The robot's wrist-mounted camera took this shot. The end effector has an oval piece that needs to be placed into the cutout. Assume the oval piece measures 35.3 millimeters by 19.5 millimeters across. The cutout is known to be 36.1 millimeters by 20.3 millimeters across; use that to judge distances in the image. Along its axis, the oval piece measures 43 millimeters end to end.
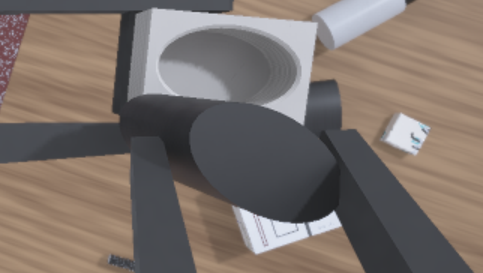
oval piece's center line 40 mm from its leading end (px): (260, 162)
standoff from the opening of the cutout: 3.9 mm
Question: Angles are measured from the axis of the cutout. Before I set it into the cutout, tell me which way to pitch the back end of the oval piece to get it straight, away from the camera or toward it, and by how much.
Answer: Toward the camera by 6.8°
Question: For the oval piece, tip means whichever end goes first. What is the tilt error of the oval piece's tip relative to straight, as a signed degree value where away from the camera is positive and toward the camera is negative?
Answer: -6.8°
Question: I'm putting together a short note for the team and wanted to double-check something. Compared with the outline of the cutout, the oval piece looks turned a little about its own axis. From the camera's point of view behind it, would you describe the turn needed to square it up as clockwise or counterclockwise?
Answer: Counterclockwise
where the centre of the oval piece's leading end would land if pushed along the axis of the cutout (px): (176, 139)
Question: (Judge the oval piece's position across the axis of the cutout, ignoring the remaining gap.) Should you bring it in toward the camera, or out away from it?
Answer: Out away from it
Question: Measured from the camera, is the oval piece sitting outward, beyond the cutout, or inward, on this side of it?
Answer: Inward
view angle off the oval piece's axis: 23.4 degrees
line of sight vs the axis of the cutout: 19.3 degrees
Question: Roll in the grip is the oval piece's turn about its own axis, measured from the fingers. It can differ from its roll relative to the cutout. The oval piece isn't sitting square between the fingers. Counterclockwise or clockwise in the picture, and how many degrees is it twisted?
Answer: Clockwise, 29.9°
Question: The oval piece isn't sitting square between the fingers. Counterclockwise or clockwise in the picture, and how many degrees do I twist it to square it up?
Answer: Counterclockwise, 29.9°
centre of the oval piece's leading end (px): (180, 141)
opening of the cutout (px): (229, 69)
